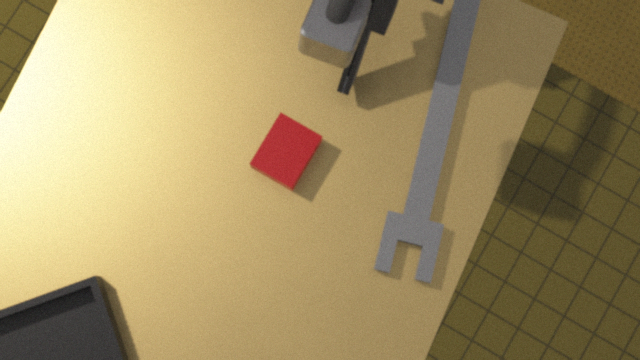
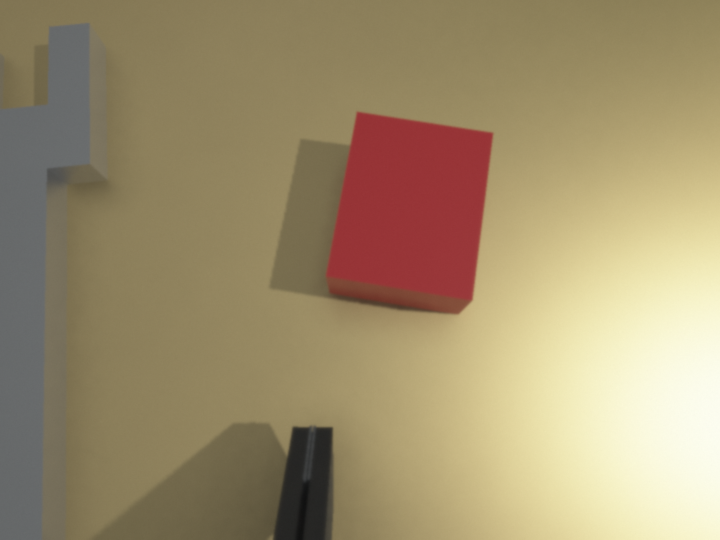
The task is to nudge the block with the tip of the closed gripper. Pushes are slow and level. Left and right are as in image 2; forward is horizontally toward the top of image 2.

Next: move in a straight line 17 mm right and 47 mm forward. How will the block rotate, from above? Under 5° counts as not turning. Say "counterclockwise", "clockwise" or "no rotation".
no rotation

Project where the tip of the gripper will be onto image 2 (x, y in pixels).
(385, 270)

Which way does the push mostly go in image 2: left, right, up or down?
up

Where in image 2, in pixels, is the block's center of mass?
(408, 215)

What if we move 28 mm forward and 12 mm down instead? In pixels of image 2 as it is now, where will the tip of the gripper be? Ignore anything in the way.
(319, 352)
